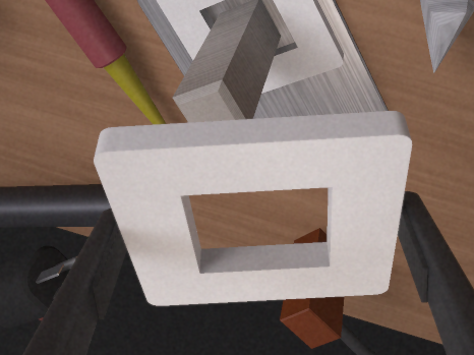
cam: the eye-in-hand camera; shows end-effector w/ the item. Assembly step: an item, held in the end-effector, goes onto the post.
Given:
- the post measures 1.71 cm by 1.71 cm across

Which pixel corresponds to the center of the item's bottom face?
x=260, y=208
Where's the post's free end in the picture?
x=209, y=116
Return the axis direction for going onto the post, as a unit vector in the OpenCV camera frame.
[0.19, -0.50, 0.85]
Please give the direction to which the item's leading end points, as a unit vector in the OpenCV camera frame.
[-0.02, -0.66, 0.75]
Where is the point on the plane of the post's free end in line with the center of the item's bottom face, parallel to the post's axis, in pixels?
x=292, y=84
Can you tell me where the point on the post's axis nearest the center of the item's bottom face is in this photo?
x=154, y=239
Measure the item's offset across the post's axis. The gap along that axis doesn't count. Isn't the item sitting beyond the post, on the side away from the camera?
No
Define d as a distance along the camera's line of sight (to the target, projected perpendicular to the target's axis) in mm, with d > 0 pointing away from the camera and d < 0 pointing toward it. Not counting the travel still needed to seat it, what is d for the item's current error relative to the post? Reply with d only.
-19.9
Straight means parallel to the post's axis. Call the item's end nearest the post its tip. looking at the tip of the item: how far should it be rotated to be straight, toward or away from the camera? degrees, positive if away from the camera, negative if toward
+7.1°
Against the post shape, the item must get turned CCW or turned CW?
CCW
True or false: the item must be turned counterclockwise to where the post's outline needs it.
True
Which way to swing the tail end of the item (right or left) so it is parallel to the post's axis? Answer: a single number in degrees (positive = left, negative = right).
14.6
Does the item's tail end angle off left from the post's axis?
No
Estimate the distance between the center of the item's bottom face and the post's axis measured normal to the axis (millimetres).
27.4 mm
